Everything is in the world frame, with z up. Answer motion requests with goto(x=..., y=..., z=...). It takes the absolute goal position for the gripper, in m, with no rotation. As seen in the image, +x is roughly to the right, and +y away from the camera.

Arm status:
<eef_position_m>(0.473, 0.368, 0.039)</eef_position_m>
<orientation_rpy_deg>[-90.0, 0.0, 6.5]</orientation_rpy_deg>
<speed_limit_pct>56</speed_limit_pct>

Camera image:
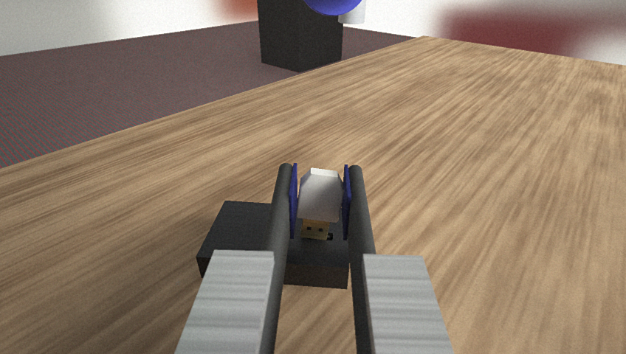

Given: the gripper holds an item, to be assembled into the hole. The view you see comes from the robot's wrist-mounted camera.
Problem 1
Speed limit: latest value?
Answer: 56%

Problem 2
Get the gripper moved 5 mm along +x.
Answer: goto(x=0.478, y=0.368, z=0.039)

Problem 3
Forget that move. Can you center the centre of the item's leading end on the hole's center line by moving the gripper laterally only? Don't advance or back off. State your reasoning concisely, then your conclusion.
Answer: Now at (0.473, 0.368, 0.039)
Move by (0.003, 0.002, 0.000)
x: 0.473 + 0.003 = 0.476
y: 0.368 + 0.002 = 0.370
z: 0.039 + 0.000 = 0.039
Answer: goto(x=0.476, y=0.370, z=0.039)
